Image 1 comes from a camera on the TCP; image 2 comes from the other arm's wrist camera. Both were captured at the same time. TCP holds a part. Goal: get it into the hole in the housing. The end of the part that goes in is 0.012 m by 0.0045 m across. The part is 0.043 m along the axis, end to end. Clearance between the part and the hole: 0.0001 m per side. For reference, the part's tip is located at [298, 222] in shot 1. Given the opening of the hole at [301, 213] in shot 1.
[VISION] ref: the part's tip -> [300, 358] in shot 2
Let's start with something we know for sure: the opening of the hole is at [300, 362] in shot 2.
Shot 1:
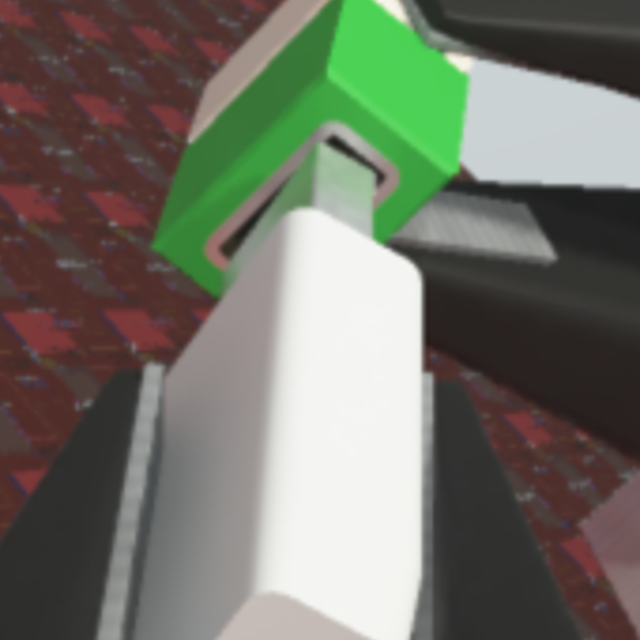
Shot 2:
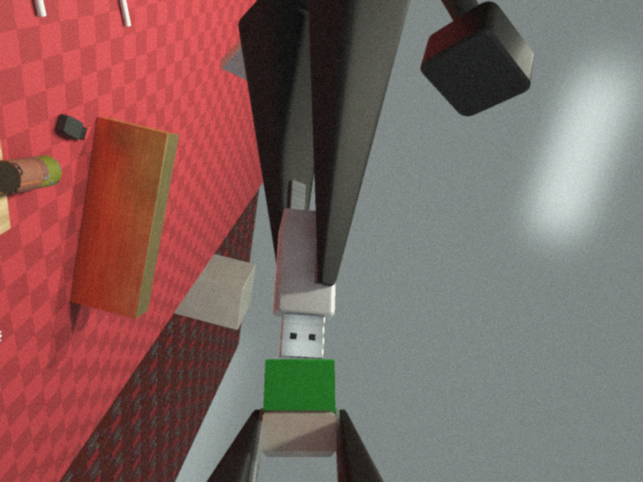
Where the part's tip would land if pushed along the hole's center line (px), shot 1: [300, 211]
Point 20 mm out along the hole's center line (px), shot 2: [301, 293]
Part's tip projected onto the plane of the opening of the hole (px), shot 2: [300, 362]

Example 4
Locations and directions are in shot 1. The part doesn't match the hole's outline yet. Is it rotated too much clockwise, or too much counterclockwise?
It's rotated too much counterclockwise.

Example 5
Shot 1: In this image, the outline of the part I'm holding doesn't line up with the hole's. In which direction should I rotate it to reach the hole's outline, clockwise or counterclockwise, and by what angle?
Clockwise, 8°.

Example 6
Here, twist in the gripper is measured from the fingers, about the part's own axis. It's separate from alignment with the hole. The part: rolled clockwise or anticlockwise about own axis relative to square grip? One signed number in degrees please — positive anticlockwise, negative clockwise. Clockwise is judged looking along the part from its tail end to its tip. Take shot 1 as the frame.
-31
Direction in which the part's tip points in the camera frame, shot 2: [-0.04, 0.94, -0.35]
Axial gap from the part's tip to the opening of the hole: 0.001 m
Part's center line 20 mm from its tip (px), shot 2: [304, 288]

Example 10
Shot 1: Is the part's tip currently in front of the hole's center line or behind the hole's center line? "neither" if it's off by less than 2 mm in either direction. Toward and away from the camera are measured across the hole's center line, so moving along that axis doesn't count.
neither

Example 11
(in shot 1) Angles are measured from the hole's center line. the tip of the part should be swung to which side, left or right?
right
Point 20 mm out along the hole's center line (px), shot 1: [256, 401]
